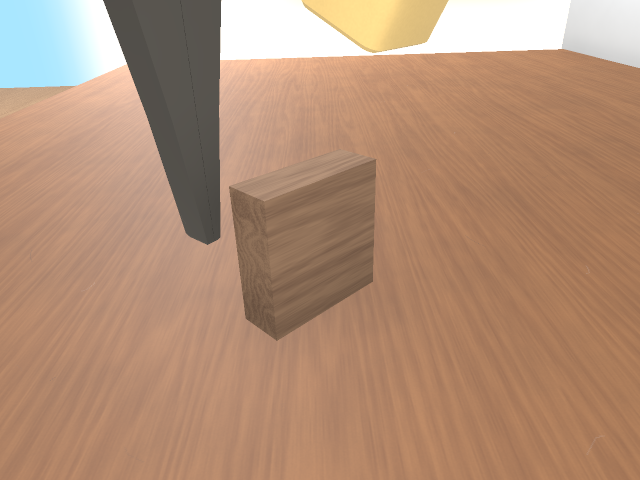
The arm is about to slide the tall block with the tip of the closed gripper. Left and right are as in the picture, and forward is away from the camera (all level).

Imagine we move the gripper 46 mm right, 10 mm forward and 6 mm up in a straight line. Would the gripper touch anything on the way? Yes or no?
Yes
